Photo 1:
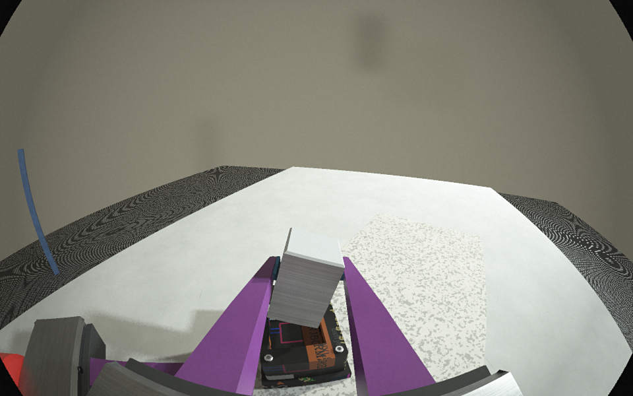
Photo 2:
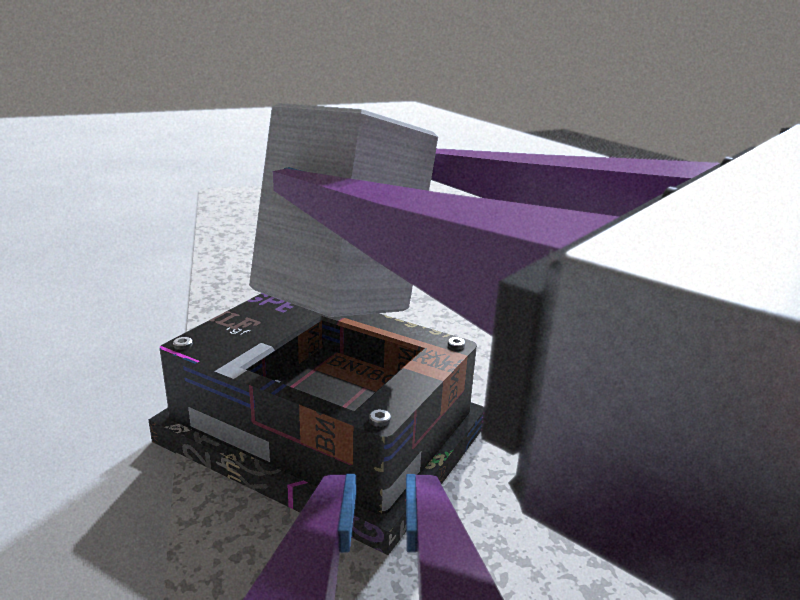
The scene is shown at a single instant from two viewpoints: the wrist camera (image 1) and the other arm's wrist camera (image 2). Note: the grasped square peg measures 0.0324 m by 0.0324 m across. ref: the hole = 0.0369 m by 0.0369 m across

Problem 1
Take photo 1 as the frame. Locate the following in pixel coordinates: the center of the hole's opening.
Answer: (294, 325)

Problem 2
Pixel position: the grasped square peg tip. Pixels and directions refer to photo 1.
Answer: (293, 307)

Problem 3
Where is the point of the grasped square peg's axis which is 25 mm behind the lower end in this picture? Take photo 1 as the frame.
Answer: (303, 280)

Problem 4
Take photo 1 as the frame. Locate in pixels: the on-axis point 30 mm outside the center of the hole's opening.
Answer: (291, 297)

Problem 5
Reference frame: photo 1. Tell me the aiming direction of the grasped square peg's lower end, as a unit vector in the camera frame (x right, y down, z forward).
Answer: [-0.28, 0.93, 0.25]

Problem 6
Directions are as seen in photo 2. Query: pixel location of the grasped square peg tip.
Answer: (329, 301)

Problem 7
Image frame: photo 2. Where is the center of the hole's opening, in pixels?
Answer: (335, 357)

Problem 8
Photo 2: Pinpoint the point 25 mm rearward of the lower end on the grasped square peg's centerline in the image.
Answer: (342, 213)

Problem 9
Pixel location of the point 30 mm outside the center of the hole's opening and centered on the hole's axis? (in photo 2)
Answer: (335, 262)

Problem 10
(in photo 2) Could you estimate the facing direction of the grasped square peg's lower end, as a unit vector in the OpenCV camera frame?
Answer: [-0.16, 0.97, 0.17]

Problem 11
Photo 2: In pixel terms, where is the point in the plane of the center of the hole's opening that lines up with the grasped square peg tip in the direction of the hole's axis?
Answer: (330, 352)

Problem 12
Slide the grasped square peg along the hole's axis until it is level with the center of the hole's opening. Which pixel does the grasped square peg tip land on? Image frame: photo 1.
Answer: (295, 322)

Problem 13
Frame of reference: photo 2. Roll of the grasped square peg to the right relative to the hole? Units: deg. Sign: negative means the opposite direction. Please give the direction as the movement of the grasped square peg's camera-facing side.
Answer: -10

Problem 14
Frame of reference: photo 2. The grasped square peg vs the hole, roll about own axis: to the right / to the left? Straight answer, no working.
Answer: Left

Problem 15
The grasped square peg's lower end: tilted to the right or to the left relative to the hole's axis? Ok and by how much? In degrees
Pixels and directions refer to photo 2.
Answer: 9 degrees left

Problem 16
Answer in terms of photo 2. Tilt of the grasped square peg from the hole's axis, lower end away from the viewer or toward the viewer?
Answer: Toward

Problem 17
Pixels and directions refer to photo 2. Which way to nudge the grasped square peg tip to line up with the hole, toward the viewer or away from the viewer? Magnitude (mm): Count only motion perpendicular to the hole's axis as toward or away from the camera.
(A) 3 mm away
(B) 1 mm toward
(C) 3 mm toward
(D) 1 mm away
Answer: C

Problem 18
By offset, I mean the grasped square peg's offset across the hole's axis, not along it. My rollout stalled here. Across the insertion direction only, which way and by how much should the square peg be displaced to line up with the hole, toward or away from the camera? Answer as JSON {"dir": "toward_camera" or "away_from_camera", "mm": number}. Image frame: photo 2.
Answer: {"dir": "toward_camera", "mm": 3}

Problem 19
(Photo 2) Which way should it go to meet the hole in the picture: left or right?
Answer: Right
